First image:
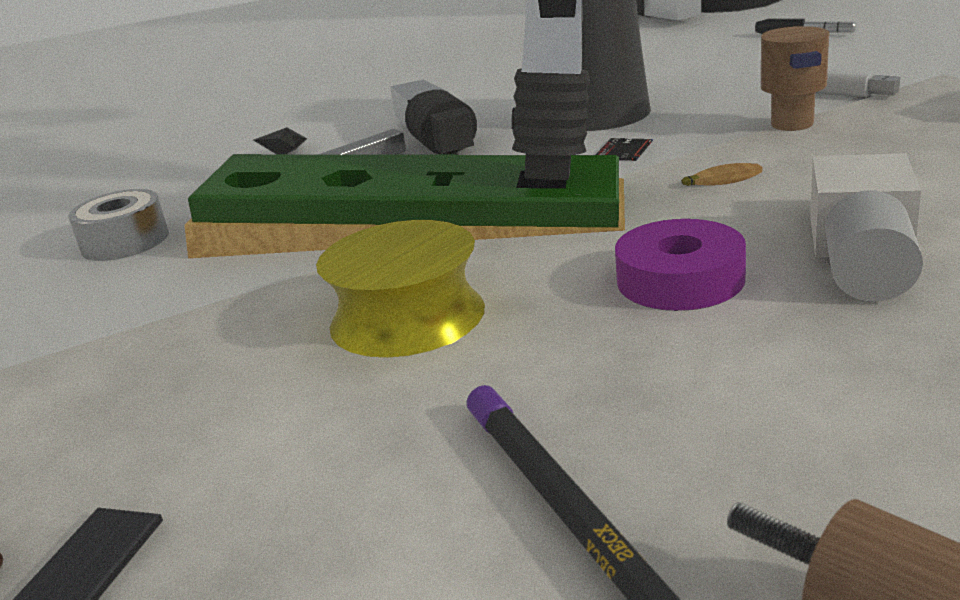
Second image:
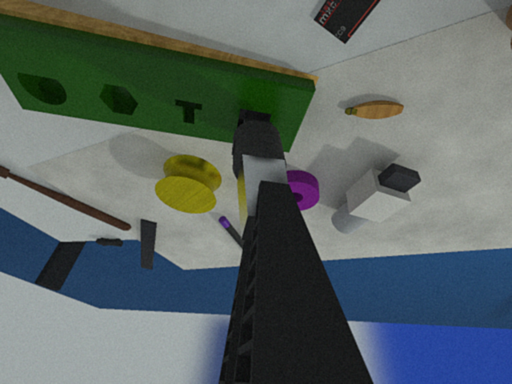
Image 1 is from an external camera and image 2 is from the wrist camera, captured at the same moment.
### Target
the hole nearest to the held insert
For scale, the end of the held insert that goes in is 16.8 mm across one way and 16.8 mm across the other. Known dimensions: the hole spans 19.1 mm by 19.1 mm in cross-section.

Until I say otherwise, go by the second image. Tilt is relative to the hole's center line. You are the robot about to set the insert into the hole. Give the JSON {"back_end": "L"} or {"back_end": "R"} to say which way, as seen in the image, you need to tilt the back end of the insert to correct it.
{"back_end": "L"}
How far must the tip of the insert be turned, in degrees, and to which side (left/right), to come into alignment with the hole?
4 degrees, right
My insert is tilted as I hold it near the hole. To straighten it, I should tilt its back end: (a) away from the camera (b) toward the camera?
a
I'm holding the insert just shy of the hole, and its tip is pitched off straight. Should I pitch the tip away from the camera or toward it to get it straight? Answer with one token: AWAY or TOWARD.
TOWARD
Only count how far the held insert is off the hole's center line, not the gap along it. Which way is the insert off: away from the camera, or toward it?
away
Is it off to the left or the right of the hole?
right
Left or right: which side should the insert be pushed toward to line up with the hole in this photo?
left
